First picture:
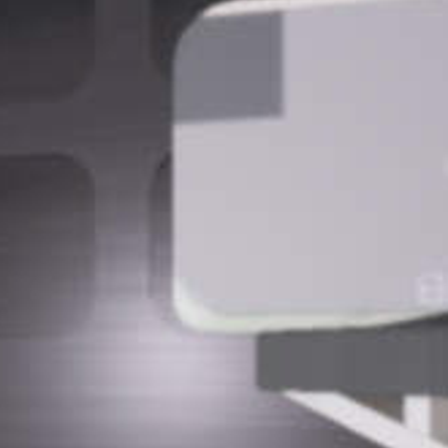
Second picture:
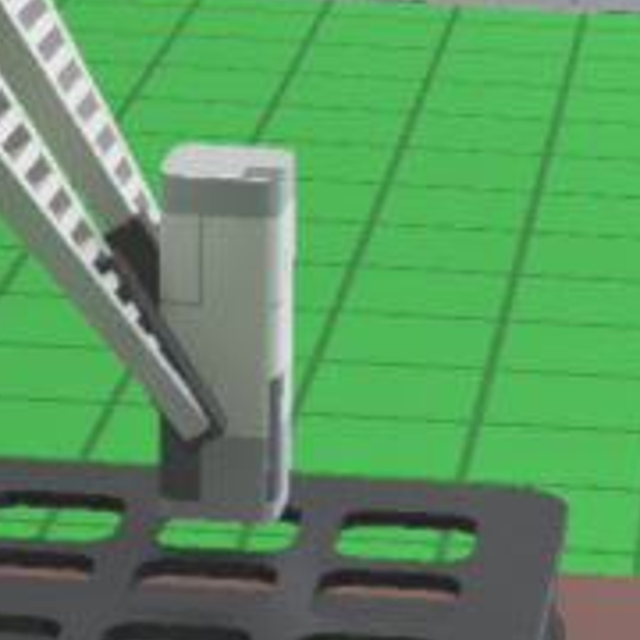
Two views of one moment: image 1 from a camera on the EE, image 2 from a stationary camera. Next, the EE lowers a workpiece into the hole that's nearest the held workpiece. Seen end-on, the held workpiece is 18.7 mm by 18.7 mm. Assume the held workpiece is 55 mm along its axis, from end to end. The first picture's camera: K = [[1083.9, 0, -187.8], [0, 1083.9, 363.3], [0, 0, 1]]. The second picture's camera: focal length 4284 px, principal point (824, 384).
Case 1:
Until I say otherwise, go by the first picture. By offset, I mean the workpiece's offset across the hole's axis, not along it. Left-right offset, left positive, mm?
-0.9 mm
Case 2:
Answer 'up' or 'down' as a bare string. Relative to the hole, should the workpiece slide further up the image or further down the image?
up
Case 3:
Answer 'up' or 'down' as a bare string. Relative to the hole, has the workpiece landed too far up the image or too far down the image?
down
